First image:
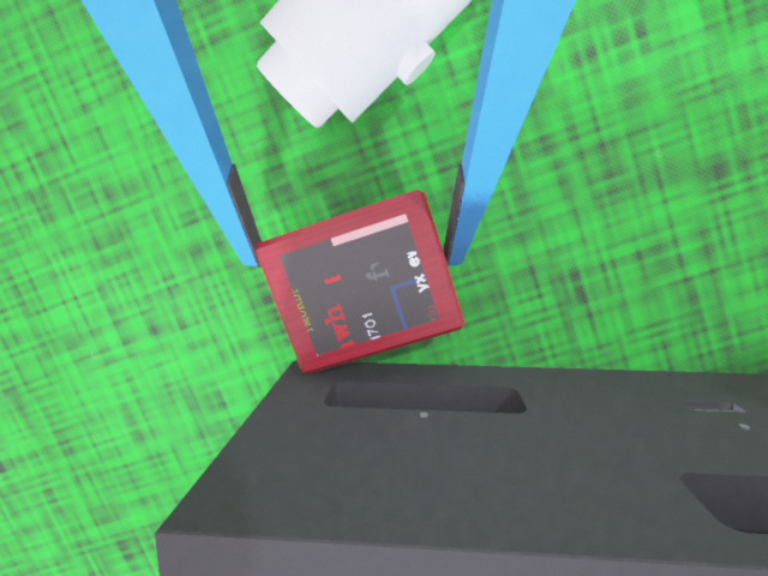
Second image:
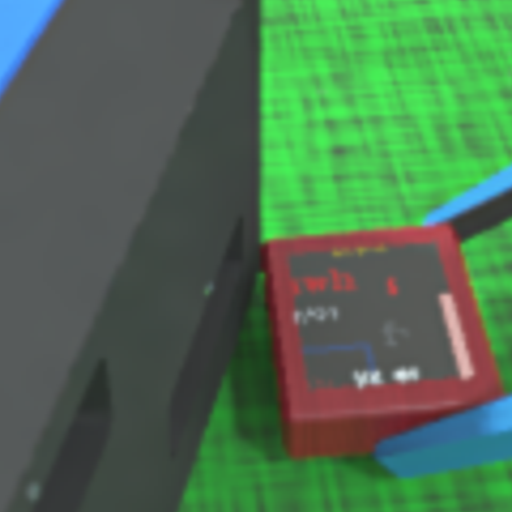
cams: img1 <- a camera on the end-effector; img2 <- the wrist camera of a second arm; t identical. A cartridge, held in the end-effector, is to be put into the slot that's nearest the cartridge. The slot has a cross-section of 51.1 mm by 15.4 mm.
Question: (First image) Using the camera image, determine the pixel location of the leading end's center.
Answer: [384, 346]
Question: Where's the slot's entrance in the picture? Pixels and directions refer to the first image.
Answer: [423, 396]
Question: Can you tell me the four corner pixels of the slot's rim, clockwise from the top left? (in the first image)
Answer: [333, 381], [516, 387], [529, 414], [321, 406]
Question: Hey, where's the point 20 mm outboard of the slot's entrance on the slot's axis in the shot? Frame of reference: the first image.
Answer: [424, 323]
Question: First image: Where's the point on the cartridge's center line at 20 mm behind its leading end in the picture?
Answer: [362, 282]
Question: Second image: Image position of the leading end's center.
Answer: [271, 343]
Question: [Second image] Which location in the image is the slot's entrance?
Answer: [208, 330]
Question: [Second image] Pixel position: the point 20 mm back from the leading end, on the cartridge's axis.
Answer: [374, 335]
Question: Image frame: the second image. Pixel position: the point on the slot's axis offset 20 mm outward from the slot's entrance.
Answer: [317, 349]
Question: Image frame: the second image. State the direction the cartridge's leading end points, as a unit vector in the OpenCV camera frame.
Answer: [-1.00, 0.08, 0.01]
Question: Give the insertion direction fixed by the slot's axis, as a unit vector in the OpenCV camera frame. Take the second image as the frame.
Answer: [-0.96, -0.17, 0.20]
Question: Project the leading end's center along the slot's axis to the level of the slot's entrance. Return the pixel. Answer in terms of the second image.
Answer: [225, 335]
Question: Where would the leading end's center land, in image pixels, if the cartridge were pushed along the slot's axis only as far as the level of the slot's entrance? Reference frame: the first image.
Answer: [384, 375]
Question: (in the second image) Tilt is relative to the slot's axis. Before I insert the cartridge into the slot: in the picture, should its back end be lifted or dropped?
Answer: Dropped
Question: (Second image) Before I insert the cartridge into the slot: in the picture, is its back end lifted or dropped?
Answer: Lifted
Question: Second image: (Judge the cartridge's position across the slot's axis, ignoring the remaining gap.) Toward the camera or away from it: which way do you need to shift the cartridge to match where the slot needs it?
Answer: Toward
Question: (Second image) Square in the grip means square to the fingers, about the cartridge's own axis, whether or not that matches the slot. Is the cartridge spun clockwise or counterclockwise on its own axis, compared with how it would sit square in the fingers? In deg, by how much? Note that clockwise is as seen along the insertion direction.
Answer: 5° clockwise
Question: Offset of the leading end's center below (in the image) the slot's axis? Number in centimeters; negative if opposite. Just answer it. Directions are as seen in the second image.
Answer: 0.0
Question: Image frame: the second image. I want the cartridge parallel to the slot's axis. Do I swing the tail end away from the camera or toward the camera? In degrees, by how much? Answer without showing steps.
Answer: 11° toward
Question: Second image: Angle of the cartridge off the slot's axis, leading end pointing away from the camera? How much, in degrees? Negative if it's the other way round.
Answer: -11
